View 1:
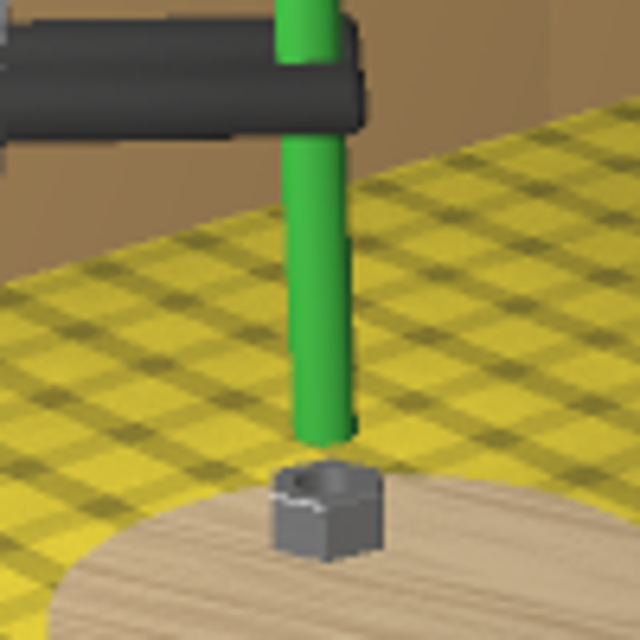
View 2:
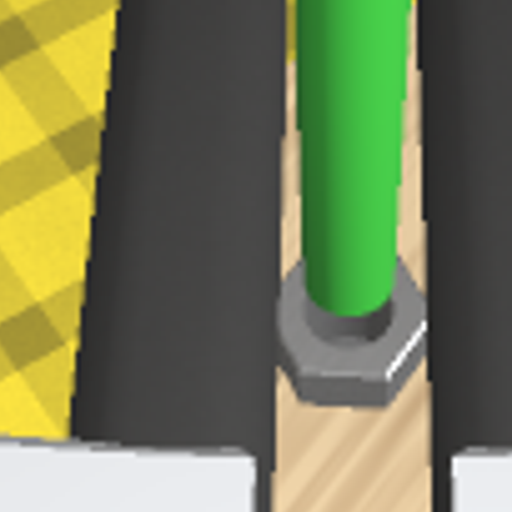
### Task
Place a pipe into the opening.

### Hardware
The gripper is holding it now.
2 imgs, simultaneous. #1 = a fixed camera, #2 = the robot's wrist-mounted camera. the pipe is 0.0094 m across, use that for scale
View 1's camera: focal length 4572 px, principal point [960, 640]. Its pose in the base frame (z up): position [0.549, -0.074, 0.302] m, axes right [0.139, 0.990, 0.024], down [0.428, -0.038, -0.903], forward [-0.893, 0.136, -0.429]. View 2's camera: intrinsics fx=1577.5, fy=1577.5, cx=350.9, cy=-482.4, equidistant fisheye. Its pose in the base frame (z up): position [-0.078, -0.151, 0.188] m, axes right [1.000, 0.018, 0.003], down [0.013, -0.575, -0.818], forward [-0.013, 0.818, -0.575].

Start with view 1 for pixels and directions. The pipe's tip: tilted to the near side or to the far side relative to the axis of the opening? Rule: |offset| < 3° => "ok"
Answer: ok

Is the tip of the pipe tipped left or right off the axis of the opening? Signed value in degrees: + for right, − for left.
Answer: 0.1

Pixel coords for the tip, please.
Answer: [325, 433]

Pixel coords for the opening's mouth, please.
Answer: [326, 481]

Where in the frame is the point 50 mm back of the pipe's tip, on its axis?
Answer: [312, 111]

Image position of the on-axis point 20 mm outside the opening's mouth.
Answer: [321, 356]

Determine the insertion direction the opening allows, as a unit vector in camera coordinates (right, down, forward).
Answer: [-0.02, 0.90, 0.43]

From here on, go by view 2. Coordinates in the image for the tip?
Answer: [348, 277]

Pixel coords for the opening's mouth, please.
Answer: [348, 309]

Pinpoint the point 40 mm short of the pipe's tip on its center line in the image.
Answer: [351, 62]

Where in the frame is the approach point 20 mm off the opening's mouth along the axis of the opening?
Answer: [348, 221]

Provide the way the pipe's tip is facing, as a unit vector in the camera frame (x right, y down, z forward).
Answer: [-0.01, 0.82, 0.58]

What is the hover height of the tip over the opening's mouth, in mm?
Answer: 8 mm

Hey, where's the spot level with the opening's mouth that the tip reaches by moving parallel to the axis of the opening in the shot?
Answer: [348, 308]

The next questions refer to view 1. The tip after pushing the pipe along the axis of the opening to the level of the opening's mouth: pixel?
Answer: [327, 481]
